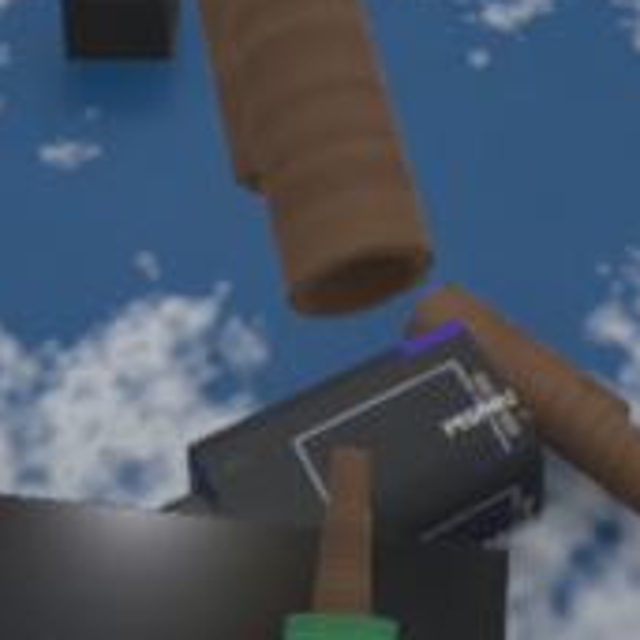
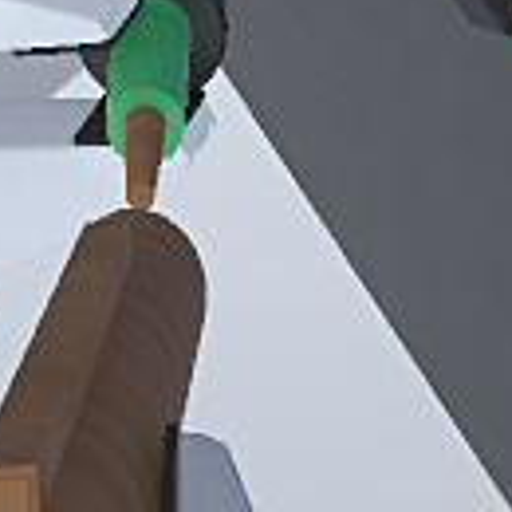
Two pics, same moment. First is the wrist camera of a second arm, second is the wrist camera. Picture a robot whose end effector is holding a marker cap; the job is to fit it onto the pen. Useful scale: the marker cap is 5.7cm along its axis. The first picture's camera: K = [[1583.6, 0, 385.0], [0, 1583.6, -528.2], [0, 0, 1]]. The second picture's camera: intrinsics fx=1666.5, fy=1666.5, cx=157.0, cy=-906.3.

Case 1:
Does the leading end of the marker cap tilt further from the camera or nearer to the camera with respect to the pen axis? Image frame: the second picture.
Further
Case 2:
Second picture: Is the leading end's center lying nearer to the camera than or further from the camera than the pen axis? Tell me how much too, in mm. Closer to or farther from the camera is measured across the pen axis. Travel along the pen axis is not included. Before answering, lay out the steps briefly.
The second picture: leading end at (135, 291), pen at (140, 197)
The first picture: leading end at (362, 283), pen at (351, 450)
Let g be the gap along the axis, d the offset away from the second picture's camera, and s the offset to the right in the second picture
s ≈ 0.1 mm
In the second picture it looks 6.6 mm out along the axis: 0.56 g + 0.83 d = 6.6
In the first picture it looks 11.5 mm out along the axis: 0.99 g + 0.1 d - 0.12 s = 11.5
Solving: g = 11.6 mm, d = 0.1 mm
So: Further, 0.1 mm
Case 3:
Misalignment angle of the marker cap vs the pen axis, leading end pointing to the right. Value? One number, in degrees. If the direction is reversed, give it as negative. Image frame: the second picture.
6
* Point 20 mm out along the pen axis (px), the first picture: (367, 174)
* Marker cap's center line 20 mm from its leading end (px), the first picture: (305, 58)
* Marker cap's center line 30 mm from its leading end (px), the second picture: (83, 448)
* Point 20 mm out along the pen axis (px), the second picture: (129, 366)
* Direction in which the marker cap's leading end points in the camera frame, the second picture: [0.11, 0.32, 0.94]
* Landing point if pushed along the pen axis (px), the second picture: (141, 198)
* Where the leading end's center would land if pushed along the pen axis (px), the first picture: (353, 451)
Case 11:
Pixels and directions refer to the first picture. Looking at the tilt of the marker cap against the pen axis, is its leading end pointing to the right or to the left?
Right
